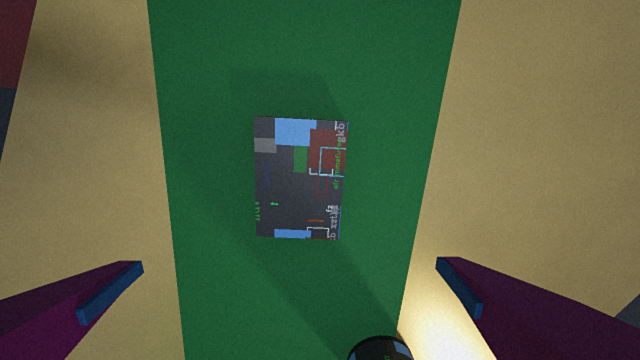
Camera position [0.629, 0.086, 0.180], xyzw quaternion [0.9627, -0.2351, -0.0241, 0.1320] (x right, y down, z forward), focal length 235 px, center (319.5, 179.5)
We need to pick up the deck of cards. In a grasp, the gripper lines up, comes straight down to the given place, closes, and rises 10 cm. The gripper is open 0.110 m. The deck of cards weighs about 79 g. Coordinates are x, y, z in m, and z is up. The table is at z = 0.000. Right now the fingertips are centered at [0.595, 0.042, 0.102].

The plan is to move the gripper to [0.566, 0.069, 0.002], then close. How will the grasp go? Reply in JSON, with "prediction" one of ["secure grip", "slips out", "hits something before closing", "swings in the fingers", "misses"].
{"prediction": "hits something before closing"}
